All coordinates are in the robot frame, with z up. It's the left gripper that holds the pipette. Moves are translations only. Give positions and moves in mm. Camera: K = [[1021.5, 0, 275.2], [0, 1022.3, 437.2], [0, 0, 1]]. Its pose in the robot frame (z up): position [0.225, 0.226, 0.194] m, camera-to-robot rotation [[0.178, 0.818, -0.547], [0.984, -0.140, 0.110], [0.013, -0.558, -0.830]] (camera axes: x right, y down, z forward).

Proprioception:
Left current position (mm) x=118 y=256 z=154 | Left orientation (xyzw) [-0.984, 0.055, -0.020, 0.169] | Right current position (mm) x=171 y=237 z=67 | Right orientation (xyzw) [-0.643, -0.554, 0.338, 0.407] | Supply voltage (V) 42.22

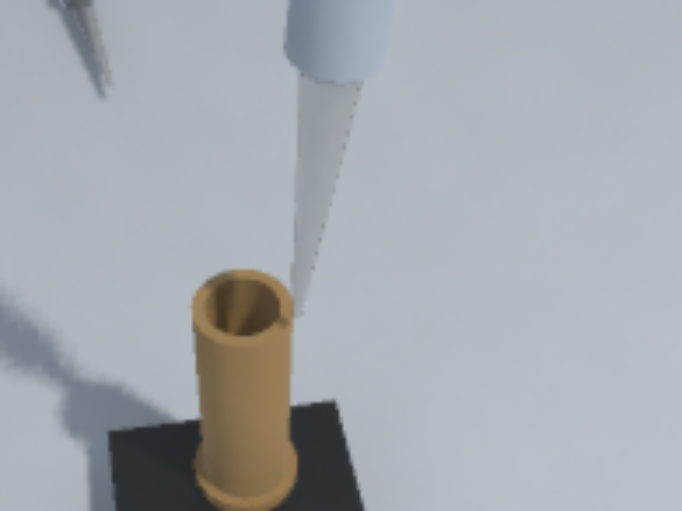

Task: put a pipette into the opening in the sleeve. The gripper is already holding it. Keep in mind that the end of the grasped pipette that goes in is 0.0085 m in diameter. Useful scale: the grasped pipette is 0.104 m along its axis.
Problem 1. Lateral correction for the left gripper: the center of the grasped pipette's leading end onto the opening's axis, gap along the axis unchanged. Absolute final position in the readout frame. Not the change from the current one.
x=112 y=248 z=154
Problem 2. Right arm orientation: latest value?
[-0.643, -0.554, 0.338, 0.407]
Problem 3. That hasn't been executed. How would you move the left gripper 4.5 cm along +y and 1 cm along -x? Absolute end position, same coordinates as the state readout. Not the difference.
x=108 y=301 z=154
